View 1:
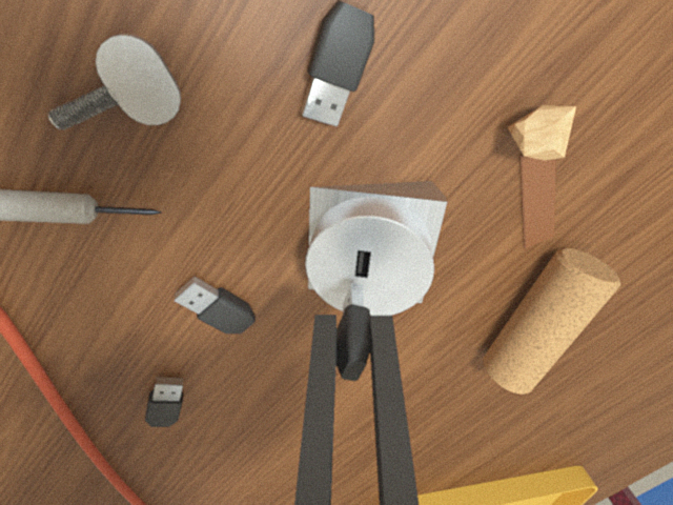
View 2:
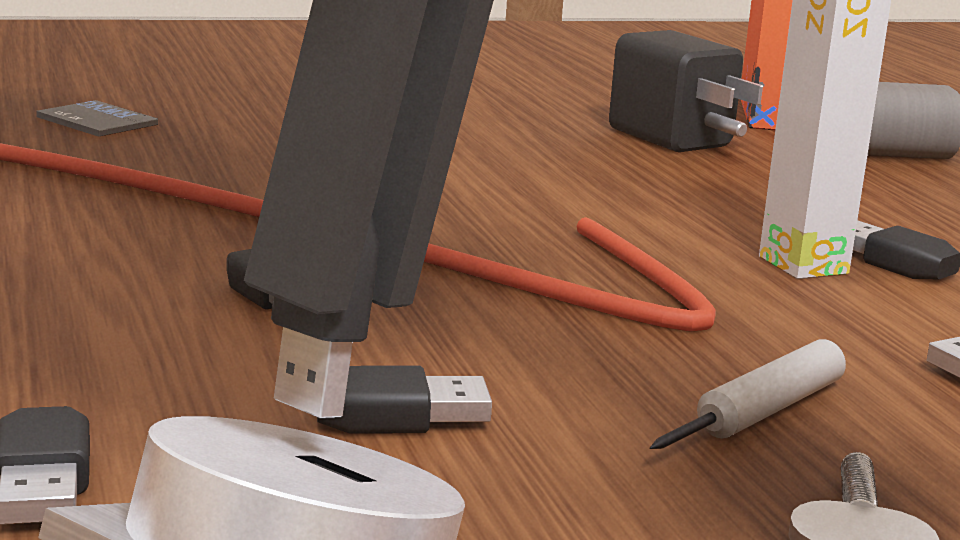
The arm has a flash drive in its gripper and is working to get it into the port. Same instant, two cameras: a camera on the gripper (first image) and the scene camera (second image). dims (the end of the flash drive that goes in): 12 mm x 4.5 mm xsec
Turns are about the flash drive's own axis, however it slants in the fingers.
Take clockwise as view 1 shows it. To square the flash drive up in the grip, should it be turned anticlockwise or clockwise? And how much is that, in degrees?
Anticlockwise, 17°
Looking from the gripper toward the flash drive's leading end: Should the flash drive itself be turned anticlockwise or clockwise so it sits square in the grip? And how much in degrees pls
Anticlockwise, 17°
